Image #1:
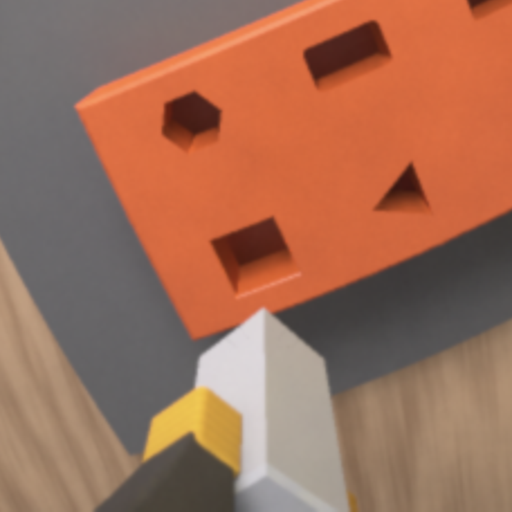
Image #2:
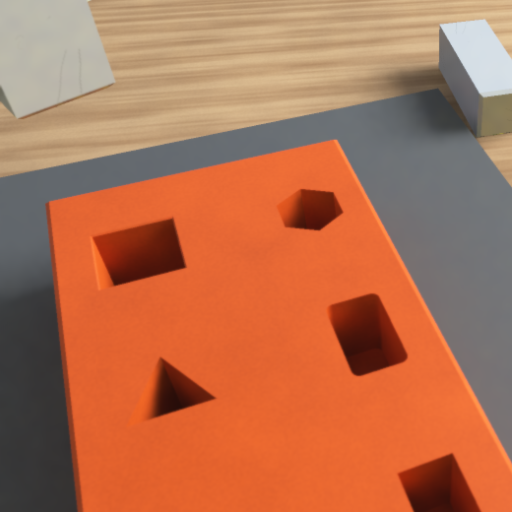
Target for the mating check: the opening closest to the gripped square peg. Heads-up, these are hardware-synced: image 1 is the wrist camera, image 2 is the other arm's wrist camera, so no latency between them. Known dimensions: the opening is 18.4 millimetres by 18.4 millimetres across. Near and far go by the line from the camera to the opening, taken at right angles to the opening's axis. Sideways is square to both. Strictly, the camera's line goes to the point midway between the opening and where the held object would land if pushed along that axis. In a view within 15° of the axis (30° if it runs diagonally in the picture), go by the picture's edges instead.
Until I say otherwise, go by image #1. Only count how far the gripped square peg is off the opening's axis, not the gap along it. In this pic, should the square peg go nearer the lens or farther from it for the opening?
Nearer
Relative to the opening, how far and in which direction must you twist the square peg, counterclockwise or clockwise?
Twist it 20.2° clockwise.
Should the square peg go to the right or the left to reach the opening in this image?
The left
